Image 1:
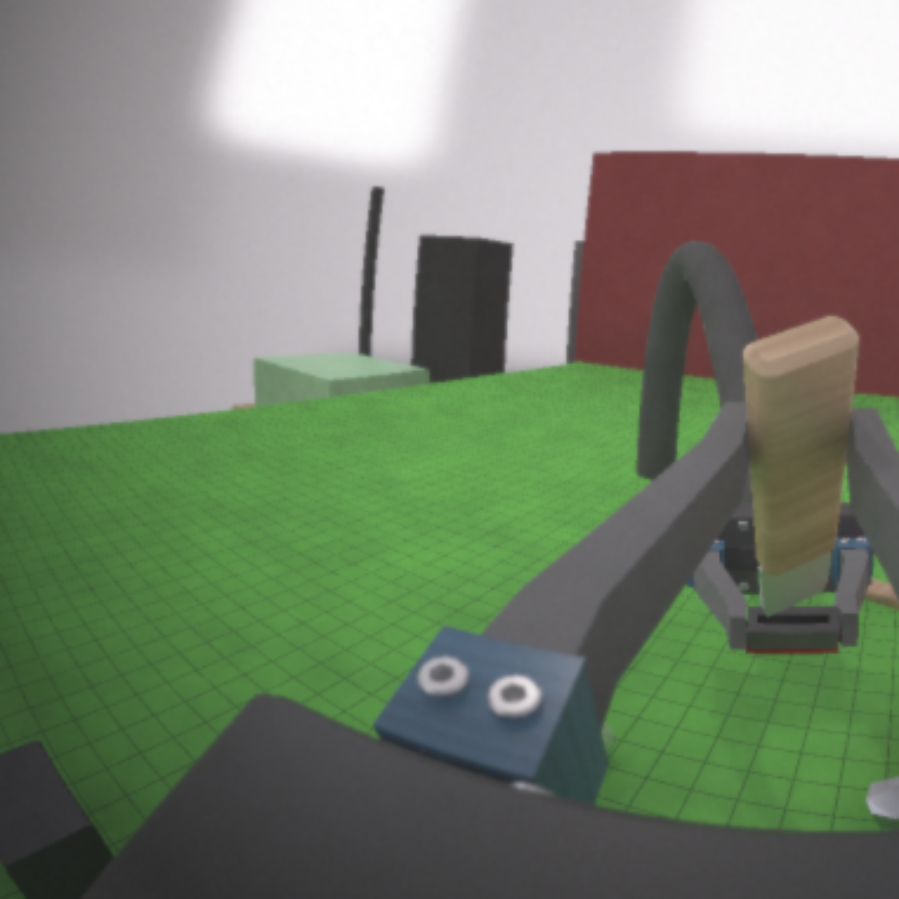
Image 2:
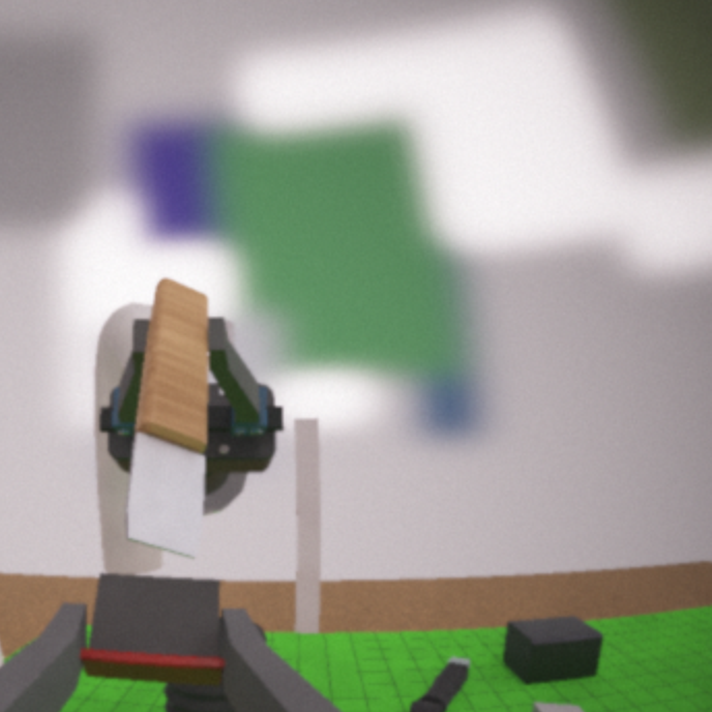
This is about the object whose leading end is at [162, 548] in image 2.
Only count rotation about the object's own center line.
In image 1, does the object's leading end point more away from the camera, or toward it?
Away
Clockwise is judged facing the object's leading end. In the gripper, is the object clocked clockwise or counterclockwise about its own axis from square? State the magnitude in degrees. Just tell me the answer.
Clockwise, 31 degrees
